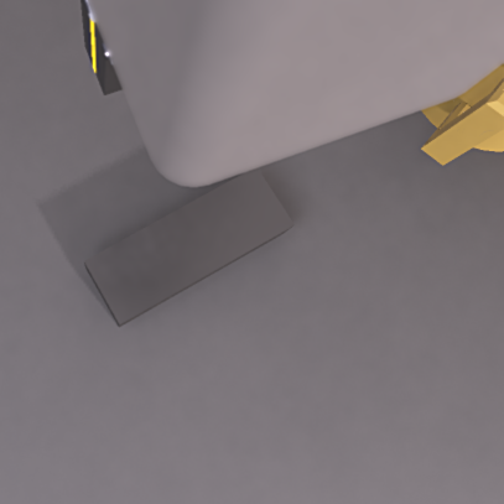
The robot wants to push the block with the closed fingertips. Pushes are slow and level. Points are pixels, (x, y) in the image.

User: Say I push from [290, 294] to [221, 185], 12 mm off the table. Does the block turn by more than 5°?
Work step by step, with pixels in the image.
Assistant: In the image, it goes mostly up.
The center of mass is at [187, 246].
The push's line passes right of the center of mass.
Pushing up, right of the center of mass, turns it counterclockwise.
Answer: Yes
